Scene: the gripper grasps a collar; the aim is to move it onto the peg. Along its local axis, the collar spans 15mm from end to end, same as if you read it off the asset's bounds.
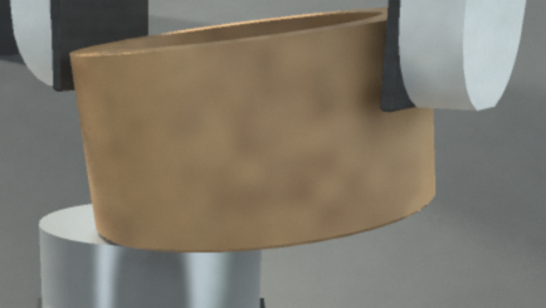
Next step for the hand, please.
Tilt the collar's rear end 7 degrees right, pivoting on its leading end. Move the collar 9.7 mm left and 2.8 mm away from the camera. Then push it straight on.
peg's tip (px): (150, 221)
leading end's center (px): (261, 206)
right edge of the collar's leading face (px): (431, 187)
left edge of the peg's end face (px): (40, 219)
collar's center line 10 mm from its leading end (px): (251, 88)
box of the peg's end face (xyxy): [39, 200, 262, 246]
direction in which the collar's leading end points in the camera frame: [0.13, 0.93, 0.35]
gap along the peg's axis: 2.0 mm
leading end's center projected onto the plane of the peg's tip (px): (260, 229)
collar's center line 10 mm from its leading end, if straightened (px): (266, 87)
